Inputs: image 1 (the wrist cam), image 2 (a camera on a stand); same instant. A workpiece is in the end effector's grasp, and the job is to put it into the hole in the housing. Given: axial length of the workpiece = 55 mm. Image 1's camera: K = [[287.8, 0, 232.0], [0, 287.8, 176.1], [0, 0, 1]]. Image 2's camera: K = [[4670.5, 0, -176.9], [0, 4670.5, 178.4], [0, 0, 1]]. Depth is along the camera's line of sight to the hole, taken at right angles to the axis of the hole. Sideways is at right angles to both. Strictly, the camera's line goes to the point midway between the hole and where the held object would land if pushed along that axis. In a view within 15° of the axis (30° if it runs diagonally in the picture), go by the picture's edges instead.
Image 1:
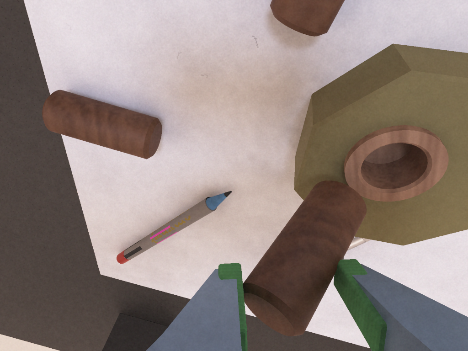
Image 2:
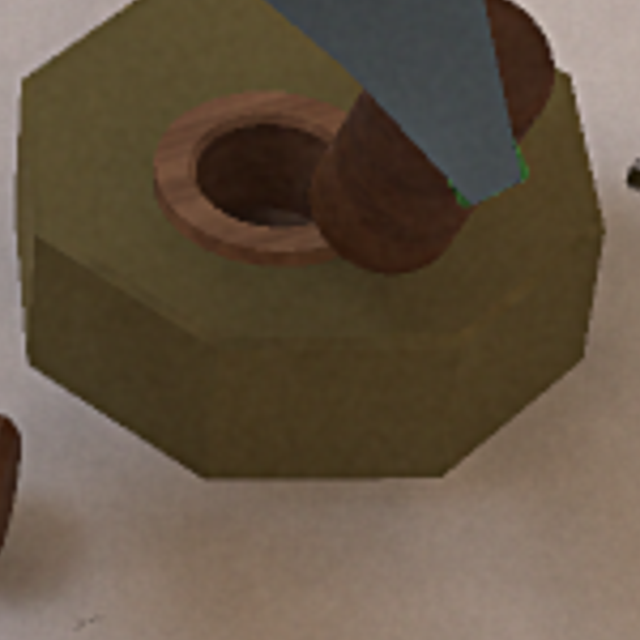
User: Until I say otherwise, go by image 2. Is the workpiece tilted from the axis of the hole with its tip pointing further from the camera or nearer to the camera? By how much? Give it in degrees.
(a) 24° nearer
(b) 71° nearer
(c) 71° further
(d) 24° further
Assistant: d
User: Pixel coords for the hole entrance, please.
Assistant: [273, 169]
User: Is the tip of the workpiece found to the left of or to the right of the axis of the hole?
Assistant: right
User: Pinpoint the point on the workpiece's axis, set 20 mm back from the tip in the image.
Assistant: [415, 155]
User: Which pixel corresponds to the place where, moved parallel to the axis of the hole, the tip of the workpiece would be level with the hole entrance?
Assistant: [376, 247]
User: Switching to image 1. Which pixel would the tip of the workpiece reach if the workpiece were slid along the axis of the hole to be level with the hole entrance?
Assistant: [337, 186]
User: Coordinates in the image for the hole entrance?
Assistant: [393, 169]
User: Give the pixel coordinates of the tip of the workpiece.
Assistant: [339, 199]
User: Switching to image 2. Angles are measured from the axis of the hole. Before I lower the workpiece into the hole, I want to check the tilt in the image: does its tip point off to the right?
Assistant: No
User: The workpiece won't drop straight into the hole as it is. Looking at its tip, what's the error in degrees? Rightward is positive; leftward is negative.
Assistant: -10°
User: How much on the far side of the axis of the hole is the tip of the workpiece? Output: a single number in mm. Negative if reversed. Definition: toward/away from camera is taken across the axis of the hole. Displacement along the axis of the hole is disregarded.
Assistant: -14.4
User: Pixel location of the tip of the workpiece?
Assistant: [381, 207]
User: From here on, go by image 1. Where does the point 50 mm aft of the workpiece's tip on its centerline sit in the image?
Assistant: [275, 301]
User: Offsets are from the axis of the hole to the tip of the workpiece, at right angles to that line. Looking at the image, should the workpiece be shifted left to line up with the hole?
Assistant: No
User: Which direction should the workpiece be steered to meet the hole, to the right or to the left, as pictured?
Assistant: It should be steered to the right.
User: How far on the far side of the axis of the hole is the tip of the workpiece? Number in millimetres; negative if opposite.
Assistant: 3.5
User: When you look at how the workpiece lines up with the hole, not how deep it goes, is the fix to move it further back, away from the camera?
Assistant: No
